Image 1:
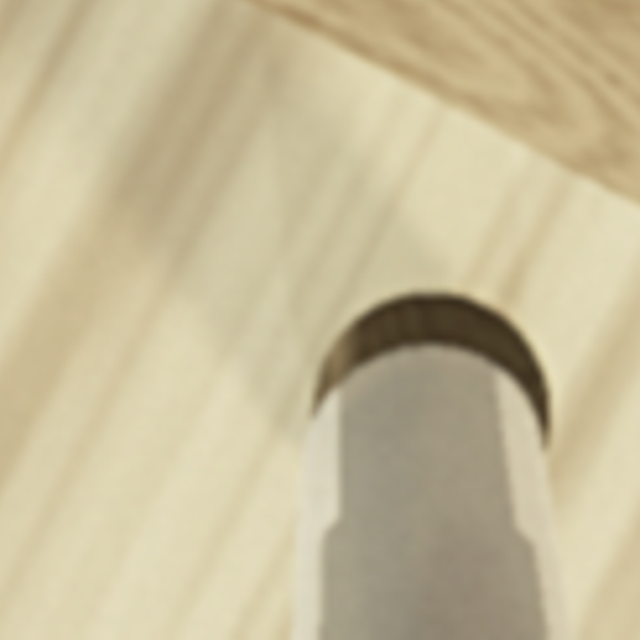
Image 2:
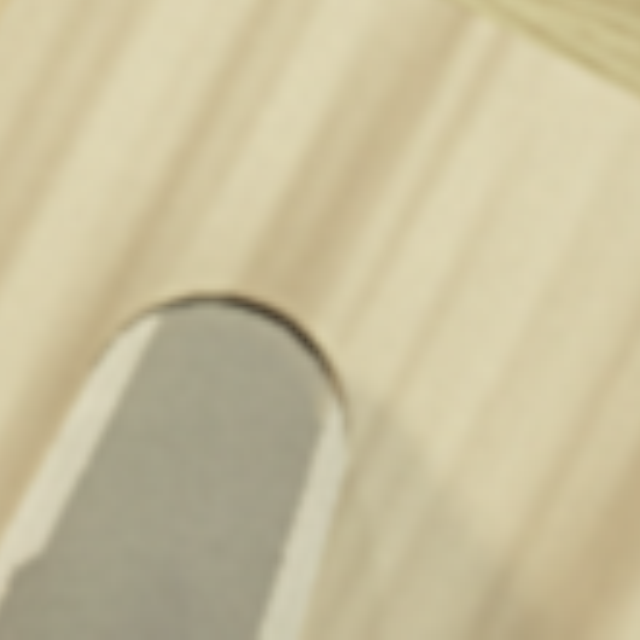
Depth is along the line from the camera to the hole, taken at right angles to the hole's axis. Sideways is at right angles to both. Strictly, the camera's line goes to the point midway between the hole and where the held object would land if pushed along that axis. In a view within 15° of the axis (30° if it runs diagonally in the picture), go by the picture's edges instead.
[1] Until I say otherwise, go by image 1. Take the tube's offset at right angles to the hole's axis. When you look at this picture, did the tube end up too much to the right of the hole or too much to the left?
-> right
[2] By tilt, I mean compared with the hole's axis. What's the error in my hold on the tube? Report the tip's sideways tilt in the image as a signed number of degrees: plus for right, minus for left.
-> -11°
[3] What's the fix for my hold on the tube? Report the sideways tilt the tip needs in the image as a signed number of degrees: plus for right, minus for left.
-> 11°
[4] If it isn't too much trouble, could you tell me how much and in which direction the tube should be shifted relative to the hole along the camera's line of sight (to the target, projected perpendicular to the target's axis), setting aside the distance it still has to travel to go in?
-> 1 mm toward the camera
